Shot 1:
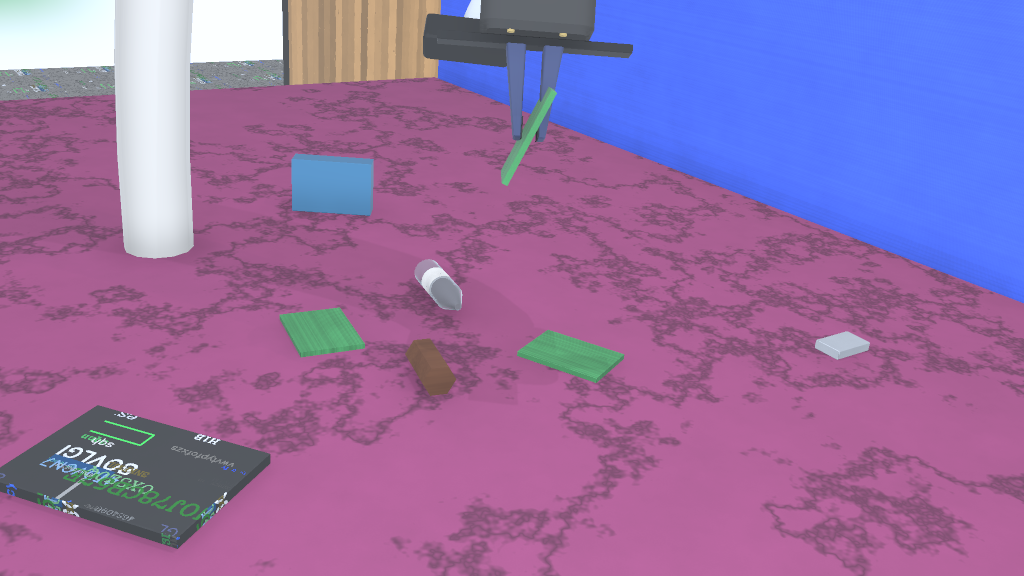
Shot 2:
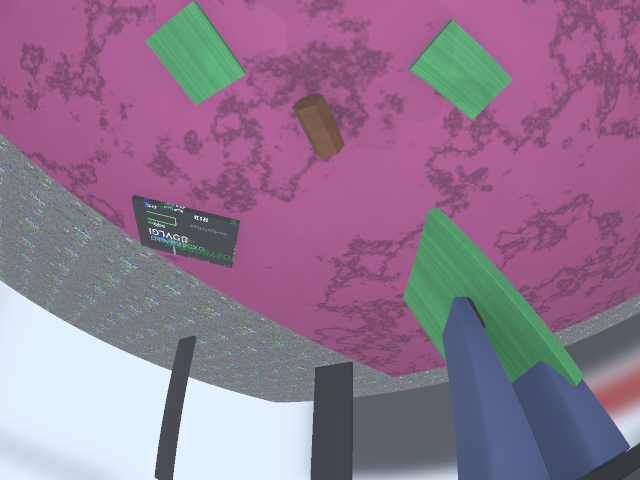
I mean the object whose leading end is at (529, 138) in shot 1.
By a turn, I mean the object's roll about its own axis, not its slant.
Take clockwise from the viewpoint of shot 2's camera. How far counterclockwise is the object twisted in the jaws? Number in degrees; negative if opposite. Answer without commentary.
23.8
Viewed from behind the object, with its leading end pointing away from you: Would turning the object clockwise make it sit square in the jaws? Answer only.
Yes
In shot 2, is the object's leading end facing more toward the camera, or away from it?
Away
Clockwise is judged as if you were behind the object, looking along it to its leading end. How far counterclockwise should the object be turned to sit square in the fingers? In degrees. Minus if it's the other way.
-23.8
